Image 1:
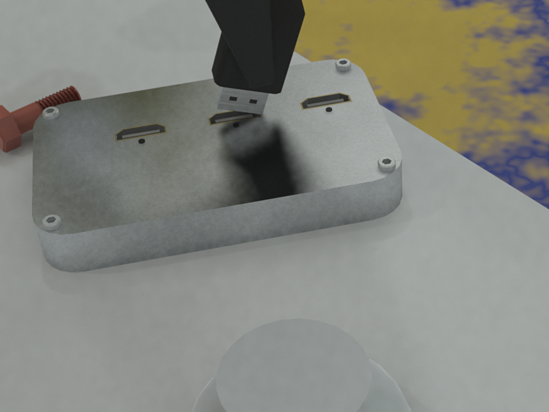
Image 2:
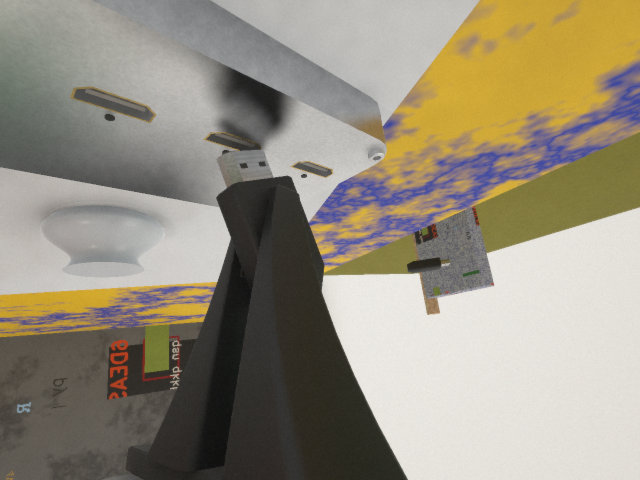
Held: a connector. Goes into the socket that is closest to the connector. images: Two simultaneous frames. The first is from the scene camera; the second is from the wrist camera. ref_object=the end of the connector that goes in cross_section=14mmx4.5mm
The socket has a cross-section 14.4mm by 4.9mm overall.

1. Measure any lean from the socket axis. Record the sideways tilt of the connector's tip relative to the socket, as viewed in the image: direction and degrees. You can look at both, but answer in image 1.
Left, 20°

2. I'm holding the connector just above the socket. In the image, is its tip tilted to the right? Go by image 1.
No

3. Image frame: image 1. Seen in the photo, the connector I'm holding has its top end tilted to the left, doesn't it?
No

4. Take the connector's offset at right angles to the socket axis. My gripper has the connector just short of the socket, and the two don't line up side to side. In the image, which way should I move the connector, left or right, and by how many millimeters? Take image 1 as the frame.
Left, 1.8 mm
